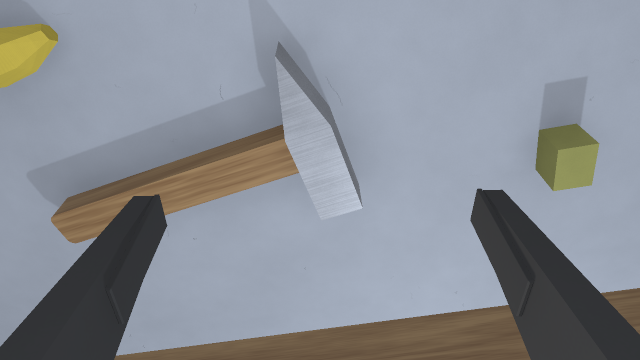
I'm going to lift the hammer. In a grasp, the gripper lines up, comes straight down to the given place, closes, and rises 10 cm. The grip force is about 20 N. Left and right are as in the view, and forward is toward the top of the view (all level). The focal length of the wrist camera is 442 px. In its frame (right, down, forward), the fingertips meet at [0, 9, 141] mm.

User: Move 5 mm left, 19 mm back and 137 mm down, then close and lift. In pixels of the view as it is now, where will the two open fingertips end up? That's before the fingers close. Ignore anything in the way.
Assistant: [226, 99] and [390, 96]

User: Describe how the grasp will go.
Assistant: It swings in the fingers, since they grip too far from its center of mass.

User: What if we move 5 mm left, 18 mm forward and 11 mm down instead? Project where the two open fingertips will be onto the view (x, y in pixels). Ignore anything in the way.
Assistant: [147, 143] and [459, 138]

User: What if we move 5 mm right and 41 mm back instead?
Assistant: [199, 298] and [467, 293]

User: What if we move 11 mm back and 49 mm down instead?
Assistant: [201, 160] and [433, 156]

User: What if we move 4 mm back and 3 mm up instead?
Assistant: [163, 226] and [473, 221]
